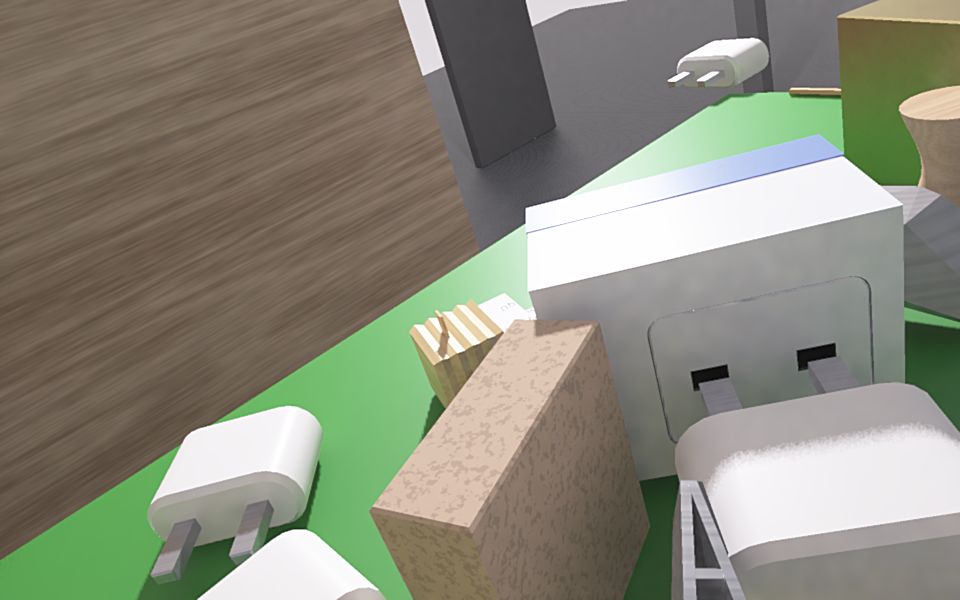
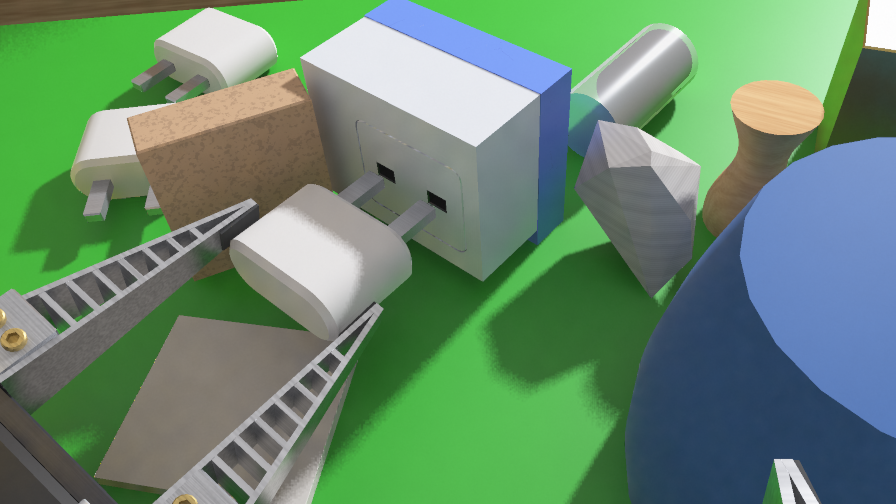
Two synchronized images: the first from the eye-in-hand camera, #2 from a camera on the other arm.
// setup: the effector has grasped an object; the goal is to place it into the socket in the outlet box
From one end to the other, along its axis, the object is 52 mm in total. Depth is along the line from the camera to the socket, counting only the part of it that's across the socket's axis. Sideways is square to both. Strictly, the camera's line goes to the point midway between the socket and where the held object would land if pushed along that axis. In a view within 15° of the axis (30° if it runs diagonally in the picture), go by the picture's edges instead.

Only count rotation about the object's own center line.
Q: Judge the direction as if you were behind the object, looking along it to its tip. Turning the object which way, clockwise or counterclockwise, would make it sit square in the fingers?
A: clockwise

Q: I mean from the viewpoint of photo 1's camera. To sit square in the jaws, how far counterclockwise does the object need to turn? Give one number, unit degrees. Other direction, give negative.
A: -17

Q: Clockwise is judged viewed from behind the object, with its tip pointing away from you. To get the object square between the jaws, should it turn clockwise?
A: yes
